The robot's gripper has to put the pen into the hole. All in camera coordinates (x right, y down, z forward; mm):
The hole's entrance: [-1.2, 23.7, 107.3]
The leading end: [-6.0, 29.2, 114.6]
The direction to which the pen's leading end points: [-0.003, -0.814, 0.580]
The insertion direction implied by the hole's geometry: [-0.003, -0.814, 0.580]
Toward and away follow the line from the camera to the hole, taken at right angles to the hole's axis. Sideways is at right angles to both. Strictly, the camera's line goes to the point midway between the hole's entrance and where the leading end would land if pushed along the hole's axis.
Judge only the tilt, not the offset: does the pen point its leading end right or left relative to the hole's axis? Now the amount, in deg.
0°
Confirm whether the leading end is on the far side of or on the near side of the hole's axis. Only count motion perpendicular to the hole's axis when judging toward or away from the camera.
Far side
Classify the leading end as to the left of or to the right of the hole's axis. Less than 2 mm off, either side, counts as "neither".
Left
